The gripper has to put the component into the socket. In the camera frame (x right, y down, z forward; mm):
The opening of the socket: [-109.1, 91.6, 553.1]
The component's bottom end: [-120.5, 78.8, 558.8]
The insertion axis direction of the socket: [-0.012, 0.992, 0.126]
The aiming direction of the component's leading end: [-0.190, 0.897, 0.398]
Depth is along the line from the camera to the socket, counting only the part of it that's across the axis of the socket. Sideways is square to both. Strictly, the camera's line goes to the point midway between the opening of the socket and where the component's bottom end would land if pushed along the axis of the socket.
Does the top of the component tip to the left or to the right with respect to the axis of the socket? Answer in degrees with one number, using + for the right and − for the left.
6.8

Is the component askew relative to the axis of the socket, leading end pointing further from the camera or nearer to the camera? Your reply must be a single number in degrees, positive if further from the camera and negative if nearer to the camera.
18.3

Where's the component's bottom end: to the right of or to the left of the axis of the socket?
Left

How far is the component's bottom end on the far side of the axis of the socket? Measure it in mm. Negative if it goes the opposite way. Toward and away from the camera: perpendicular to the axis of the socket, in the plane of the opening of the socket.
9.5
